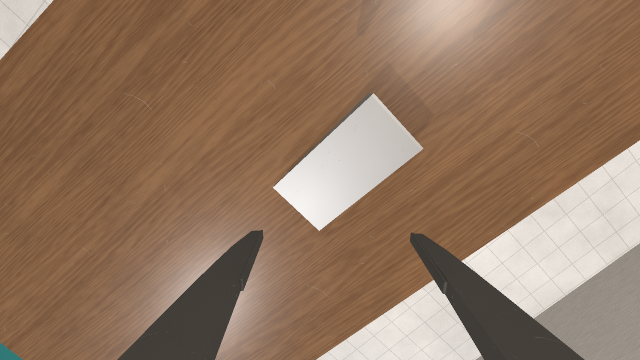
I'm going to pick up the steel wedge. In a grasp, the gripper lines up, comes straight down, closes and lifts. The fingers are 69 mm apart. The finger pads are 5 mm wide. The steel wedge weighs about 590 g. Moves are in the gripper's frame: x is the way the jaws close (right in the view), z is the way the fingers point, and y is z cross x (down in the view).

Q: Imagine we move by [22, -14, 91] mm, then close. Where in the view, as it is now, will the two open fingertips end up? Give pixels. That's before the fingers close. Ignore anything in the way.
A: [313, 165] and [406, 166]

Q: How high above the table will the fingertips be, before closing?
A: 19 mm

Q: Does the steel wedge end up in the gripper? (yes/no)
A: no

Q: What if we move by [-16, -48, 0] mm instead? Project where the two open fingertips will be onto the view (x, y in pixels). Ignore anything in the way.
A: [222, 130] and [383, 133]

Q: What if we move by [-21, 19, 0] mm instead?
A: [219, 270] and [362, 272]

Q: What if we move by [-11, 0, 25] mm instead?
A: [251, 214] and [377, 216]

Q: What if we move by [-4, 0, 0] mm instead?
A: [255, 234] and [402, 236]
